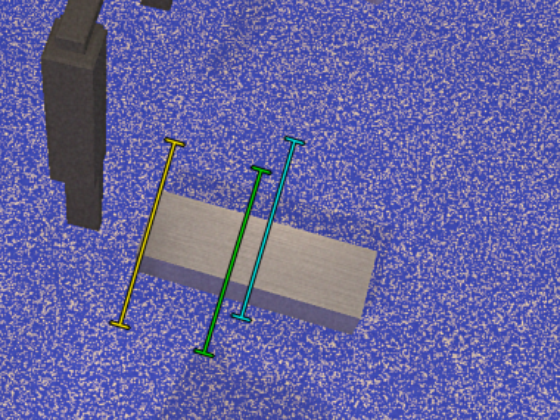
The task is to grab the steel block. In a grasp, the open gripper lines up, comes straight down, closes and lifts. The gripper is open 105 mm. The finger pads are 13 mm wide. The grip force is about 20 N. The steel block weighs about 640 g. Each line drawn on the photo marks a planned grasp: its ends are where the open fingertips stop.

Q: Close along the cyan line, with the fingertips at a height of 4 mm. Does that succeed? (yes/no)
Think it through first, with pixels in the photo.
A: Open fingertips: (241, 317) and (294, 140)
Way in: clear.
The fingers overlap it by 16 mm from their tips.
Width at the pads: 36 mm
Once gripped, the pads press on it head-on.
Weight: about 640 g
Center of mass: (254, 261), 2 mm horizontally from the middle of where it's gripped
The pads can hold that.
Answer: yes
